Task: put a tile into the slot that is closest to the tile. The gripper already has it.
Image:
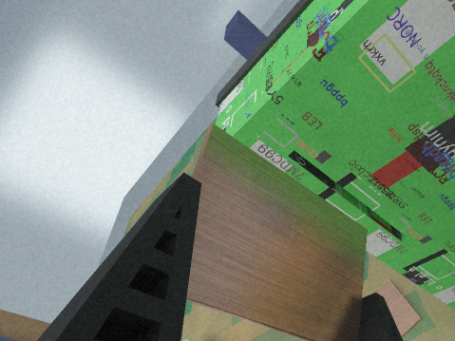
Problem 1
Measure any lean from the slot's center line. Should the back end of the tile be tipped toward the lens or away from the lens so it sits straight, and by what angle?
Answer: Toward the lens, 12.7°
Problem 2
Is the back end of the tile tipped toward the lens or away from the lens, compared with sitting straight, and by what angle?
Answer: Away from the lens, 12.7°
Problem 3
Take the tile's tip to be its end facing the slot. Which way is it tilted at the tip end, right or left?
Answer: right
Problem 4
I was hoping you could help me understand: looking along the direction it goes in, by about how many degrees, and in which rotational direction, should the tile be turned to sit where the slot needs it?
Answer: 1.7° counterclockwise
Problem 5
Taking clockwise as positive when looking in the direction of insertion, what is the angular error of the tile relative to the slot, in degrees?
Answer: 1.7°
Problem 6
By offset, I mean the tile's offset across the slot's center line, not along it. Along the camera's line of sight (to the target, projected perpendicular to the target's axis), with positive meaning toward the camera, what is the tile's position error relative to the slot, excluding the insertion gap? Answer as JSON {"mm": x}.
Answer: {"mm": 22}
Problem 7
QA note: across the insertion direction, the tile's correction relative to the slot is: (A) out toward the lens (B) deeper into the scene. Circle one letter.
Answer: B
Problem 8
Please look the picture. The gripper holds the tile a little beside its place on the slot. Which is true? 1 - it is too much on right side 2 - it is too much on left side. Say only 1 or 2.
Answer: 2
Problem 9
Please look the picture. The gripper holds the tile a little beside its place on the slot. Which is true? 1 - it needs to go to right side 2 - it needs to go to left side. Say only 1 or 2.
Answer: 1
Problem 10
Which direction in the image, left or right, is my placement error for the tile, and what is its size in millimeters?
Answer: Left, 16 mm
